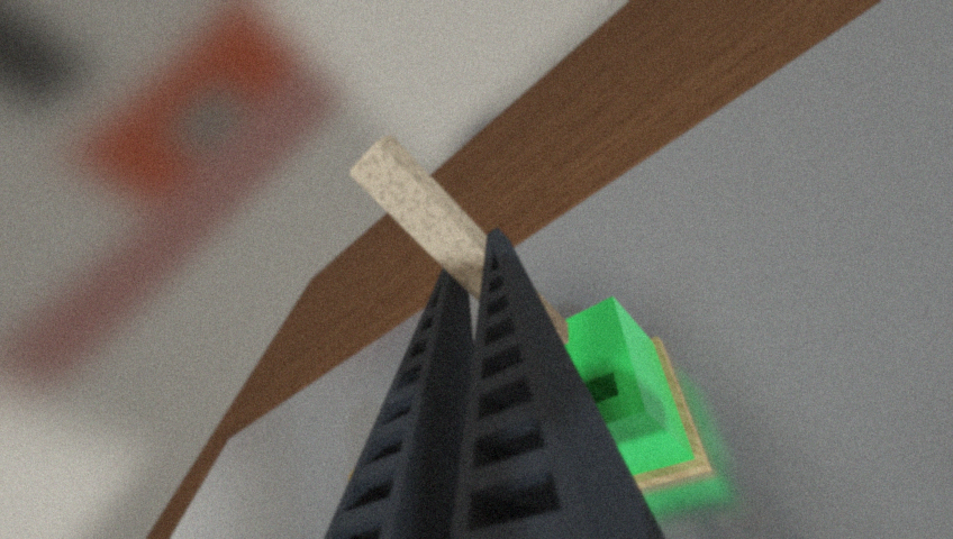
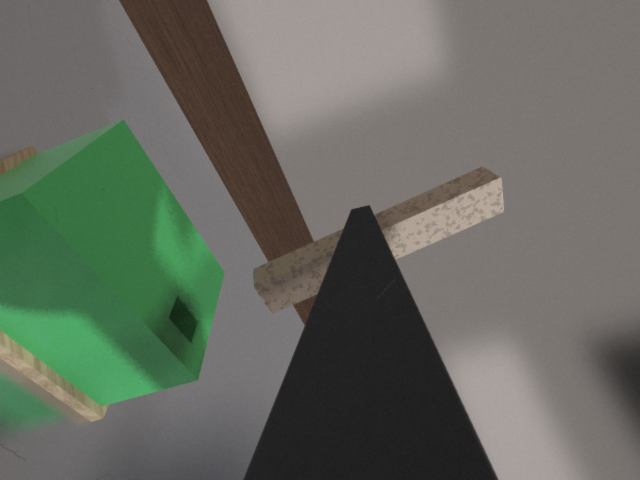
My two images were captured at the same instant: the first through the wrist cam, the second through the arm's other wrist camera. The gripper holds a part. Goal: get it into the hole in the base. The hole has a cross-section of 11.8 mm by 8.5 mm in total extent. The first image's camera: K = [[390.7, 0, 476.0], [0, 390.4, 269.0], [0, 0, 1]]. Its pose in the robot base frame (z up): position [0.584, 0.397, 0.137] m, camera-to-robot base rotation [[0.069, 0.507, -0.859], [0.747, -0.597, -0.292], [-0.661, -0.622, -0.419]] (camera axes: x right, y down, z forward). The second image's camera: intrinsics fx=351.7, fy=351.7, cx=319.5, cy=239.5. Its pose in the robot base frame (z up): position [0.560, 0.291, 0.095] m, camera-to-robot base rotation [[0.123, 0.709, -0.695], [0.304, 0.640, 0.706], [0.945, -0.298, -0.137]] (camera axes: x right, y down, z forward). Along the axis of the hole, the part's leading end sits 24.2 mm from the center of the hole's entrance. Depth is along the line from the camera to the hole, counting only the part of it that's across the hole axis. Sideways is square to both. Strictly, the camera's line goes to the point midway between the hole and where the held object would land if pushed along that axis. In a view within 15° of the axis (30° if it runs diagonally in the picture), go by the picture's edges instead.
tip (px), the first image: (553, 342)
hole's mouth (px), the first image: (598, 388)
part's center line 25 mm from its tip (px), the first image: (497, 285)
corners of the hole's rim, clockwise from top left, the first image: (580, 384), (612, 371), (617, 394), (583, 406)
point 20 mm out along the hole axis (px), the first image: (562, 355)
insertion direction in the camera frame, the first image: [0.66, 0.62, 0.42]
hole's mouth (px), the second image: (185, 319)
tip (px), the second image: (261, 291)
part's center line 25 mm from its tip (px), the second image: (340, 256)
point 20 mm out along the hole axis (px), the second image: (247, 301)
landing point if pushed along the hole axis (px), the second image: (186, 314)
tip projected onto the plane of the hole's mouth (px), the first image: (597, 383)
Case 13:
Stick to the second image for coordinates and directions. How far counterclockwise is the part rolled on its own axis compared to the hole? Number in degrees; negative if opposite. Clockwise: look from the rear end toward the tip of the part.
0
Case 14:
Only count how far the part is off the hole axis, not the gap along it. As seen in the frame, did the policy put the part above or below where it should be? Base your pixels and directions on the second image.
Above
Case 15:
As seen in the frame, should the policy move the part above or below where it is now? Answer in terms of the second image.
Below
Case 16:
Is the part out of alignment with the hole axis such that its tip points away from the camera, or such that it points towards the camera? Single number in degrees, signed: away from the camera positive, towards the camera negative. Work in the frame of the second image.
-5
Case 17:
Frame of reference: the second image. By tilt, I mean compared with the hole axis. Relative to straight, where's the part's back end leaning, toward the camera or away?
It's leaning away from the camera.
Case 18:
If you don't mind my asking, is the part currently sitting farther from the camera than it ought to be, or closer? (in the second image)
farther
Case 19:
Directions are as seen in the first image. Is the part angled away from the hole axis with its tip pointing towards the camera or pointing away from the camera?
towards
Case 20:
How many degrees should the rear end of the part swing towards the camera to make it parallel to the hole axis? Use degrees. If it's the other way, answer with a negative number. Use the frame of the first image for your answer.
8
